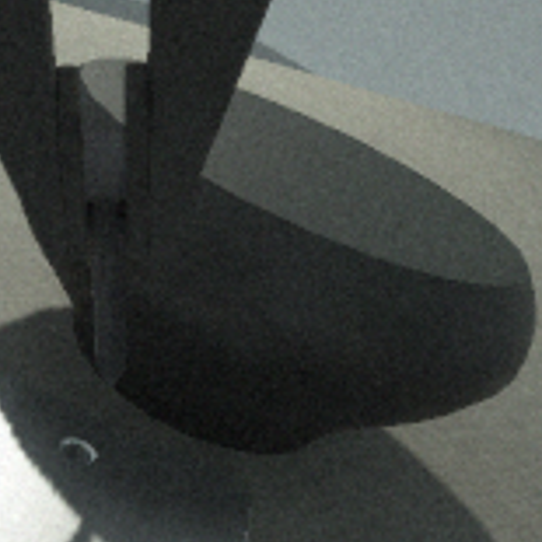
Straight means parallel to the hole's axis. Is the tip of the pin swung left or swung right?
It's swung right.

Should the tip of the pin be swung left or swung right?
It should be swung left.

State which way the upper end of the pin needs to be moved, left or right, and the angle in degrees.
Right, 13 degrees

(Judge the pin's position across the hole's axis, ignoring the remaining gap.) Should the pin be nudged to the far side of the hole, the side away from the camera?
No

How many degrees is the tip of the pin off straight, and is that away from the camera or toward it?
32°, away from the camera

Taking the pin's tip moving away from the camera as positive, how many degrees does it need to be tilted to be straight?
-32°
